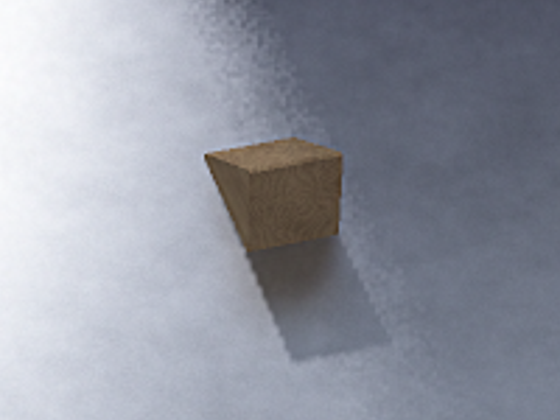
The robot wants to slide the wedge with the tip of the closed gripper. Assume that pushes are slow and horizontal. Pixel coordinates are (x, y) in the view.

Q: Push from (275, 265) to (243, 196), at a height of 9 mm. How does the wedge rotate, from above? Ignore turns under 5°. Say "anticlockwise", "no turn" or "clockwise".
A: clockwise
